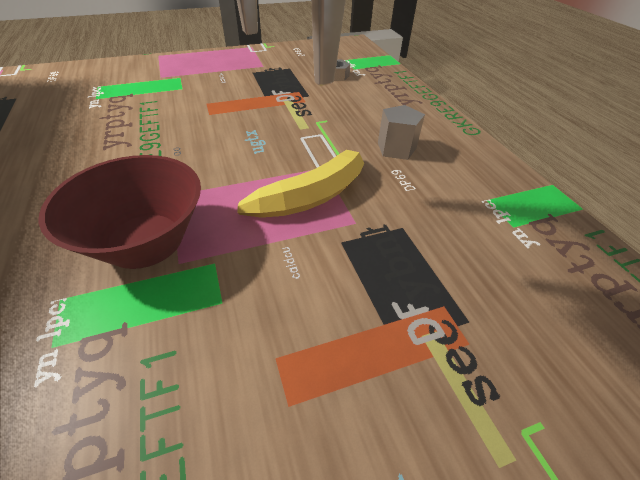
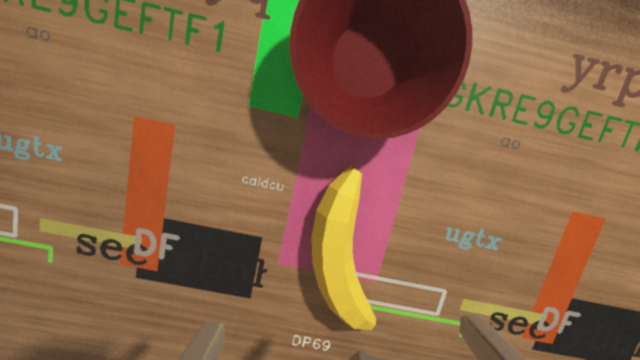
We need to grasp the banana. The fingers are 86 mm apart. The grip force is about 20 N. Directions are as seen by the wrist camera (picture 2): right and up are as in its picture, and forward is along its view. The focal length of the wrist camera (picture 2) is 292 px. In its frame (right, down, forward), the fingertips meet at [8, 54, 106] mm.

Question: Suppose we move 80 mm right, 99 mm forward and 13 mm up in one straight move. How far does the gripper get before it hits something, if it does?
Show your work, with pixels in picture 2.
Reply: Path of the gripper's tip: [343, 327] to [445, 237]
Height above the table: 129 mm to 32 mm
Nothing is in the way.
Answer: All the way

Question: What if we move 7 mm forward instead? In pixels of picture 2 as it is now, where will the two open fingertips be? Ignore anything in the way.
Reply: [229, 321] and [450, 315]

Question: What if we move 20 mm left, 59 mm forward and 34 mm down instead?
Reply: [222, 335] and [374, 331]

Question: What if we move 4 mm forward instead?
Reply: [227, 325] and [455, 319]

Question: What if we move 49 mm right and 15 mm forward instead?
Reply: [354, 311] and [558, 305]
